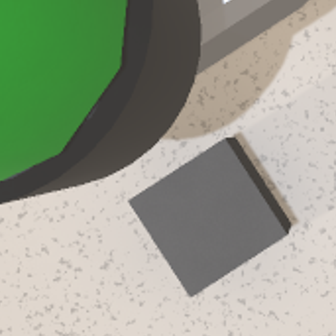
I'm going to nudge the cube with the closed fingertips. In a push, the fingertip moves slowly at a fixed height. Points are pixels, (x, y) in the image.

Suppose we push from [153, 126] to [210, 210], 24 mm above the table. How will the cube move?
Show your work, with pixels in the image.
In the image, it goes mostly down.
The center of mass is at [214, 213].
The push's line passes through the center of mass.
Pushing down, through the center of mass, slides it with almost no turn.
Answer: It slides along with almost no turn.
